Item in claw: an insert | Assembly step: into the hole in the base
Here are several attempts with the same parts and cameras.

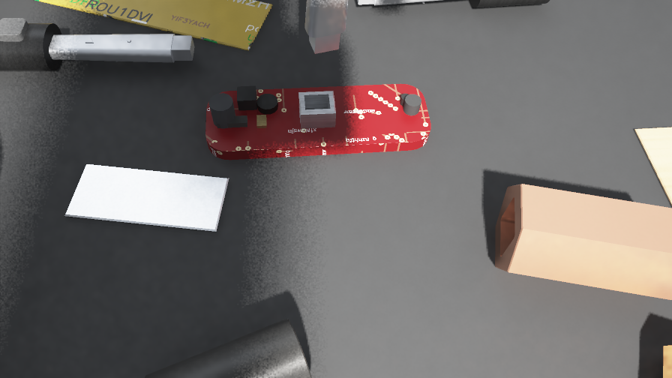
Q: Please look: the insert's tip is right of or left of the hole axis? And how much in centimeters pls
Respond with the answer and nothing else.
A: Right, 0.16 cm
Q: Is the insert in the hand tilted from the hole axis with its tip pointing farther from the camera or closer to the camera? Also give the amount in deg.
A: Farther, 1°
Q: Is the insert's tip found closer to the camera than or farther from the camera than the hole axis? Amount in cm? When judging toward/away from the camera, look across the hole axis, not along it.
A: Closer, 0.31 cm
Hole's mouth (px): [317, 101]
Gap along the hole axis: 2.69 cm

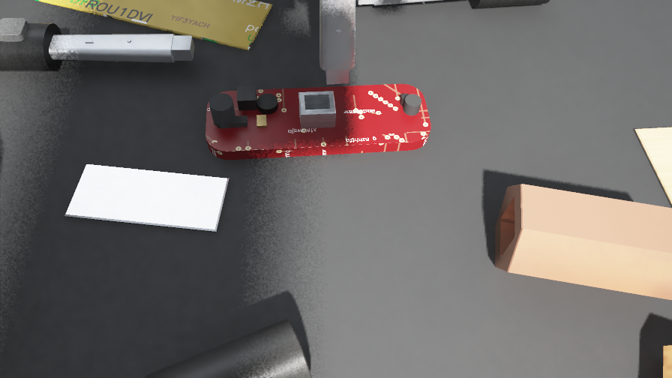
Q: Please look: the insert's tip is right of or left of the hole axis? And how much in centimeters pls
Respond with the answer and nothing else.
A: Right, 0.61 cm
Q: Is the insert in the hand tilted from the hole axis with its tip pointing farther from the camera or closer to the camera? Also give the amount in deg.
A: Closer, 2°
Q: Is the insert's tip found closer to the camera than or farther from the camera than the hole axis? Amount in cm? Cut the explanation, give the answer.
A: Farther, 0.43 cm
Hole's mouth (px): [317, 101]
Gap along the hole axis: 0.66 cm

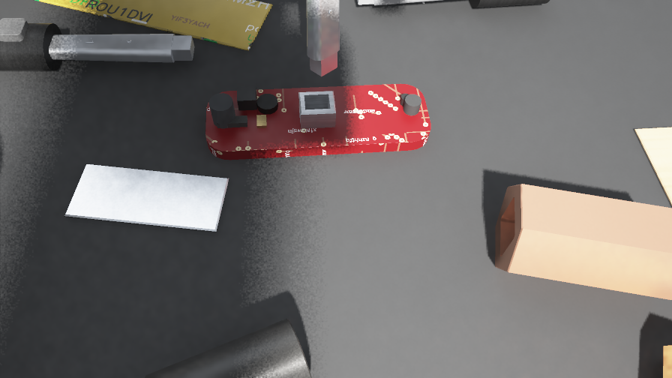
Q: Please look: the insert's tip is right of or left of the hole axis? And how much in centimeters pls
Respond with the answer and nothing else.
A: Right, 0.19 cm
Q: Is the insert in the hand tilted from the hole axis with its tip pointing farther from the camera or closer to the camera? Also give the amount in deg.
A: Closer, 10°
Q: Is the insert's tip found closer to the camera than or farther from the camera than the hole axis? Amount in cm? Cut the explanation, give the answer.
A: Farther, 0.66 cm
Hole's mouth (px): [317, 101]
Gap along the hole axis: 0.80 cm

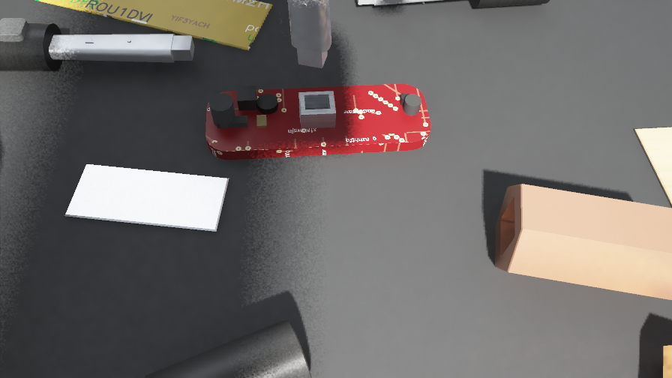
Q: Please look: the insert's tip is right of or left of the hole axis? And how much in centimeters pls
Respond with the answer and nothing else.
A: Left, 0.14 cm
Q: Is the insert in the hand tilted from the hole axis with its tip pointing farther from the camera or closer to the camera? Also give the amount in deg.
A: Closer, 1°
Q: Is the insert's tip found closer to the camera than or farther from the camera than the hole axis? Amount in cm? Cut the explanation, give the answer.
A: Closer, 0.49 cm
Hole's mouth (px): [317, 101]
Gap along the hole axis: 2.29 cm

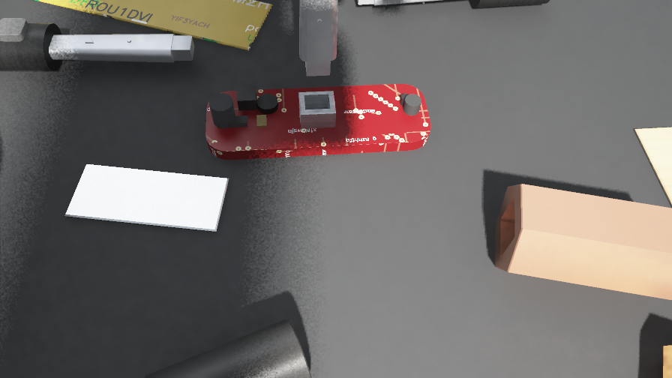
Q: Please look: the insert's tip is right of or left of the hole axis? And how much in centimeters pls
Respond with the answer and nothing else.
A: 0.00 cm
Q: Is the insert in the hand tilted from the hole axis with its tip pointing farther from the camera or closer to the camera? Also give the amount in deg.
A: 0°
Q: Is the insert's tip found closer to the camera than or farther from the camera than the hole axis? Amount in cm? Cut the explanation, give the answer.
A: 0.00 cm
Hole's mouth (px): [317, 101]
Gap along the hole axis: 1.43 cm

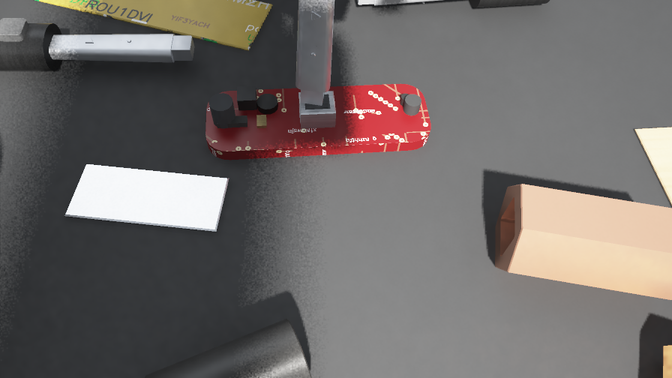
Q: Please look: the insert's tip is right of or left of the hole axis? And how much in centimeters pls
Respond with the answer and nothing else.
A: Left, 0.15 cm
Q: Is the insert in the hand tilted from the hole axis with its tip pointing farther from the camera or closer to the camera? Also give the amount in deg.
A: Closer, 2°
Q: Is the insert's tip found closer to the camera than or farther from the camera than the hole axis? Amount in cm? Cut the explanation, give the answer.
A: Farther, 0.05 cm
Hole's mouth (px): [317, 101]
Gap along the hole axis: 0.08 cm

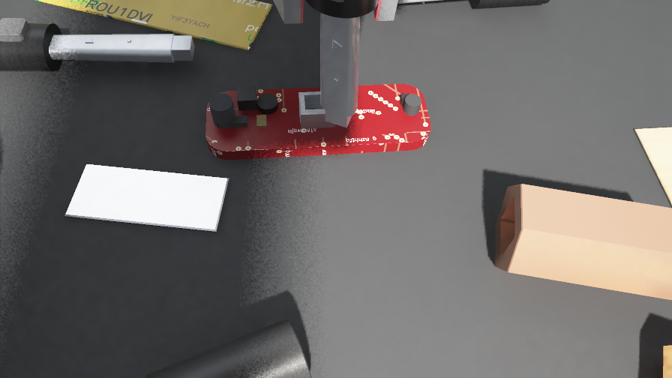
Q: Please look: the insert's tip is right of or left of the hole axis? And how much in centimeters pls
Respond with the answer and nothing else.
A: Right, 0.70 cm
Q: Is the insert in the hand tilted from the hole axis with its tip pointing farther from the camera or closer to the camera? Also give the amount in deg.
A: Farther, 4°
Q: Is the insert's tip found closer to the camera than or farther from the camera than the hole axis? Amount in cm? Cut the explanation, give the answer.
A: Closer, 1.01 cm
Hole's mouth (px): [317, 101]
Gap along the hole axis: 0.43 cm
